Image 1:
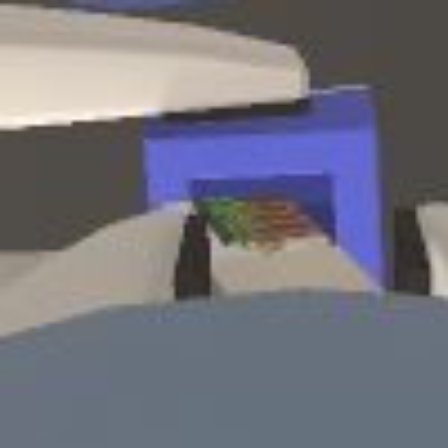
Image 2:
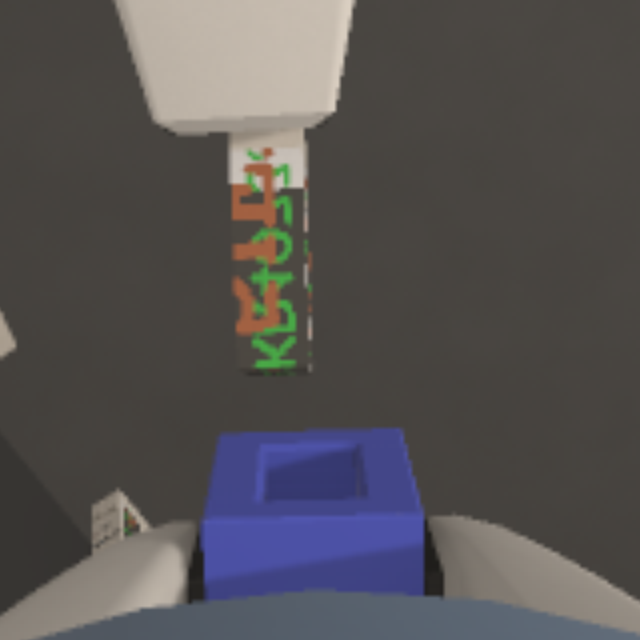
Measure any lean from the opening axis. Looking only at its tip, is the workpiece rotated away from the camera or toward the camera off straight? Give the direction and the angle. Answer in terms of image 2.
Toward the camera, 16°
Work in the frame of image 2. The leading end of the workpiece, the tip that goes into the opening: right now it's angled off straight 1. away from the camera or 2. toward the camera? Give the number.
2
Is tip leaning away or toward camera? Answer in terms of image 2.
toward
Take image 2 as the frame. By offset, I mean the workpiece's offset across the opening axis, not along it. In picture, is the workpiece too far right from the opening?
No
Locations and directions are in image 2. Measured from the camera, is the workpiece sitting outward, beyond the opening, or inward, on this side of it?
Inward
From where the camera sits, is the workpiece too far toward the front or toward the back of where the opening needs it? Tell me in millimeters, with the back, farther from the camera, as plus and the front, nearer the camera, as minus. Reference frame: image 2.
-5 mm
